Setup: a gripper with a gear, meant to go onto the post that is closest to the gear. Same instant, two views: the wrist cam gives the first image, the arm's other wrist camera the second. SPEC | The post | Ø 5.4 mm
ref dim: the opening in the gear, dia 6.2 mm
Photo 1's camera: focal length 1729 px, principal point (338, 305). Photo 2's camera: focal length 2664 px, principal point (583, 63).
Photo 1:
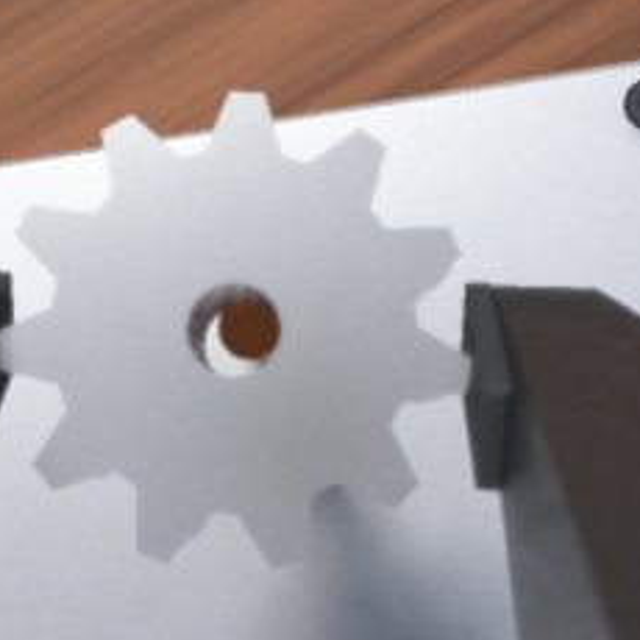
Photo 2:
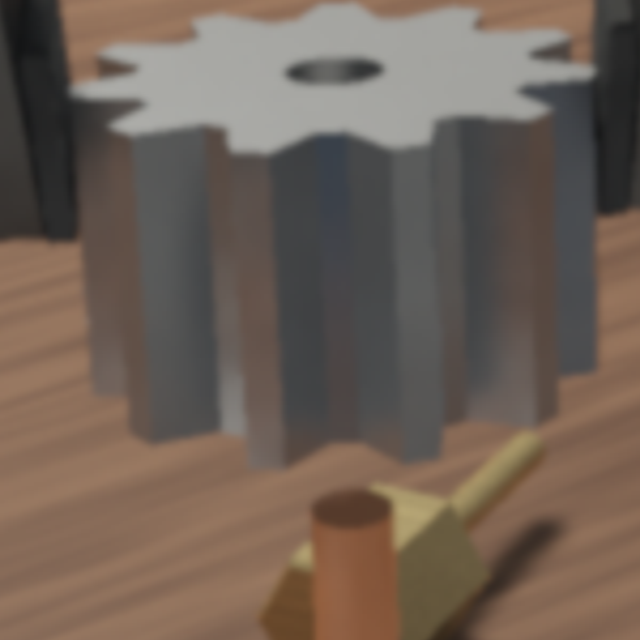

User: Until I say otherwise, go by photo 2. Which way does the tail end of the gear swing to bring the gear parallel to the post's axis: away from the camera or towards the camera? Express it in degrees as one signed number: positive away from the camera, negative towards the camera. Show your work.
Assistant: Leading end at (347, 363)
10 mm back along its center line: (340, 213)
If it were straight, that would be at (341, 215)
The difference has a component of 2.9 px away from the camera
At about 6.11 px/mm, that's 2.9 / 6.11 = 0.5 mm
Its tail end leans asin(0.5 / 10) = 3° that way, so its leading end points towards the camera
Final answer: -3
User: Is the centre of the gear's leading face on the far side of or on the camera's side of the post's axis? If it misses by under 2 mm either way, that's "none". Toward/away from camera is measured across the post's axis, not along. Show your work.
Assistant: Leading end at (347, 363), post at (352, 508)
Gap along the axis ≈ 11.1 mm
Pushed straight on, it lands at (353, 519)
Its miss has a component of 10.9 px towards the camera
Scale that way ≈ 7.49 px/mm
Offset = 10.9 / 7.49 = 1.5 mm
Final answer: none
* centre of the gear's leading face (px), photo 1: (245, 344)
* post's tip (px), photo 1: (250, 327)
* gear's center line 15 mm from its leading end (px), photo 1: (236, 333)
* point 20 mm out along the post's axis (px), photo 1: (240, 323)
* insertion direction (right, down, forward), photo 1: [-0.02, 0.03, 1.00]
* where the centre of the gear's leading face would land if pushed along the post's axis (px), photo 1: (250, 345)
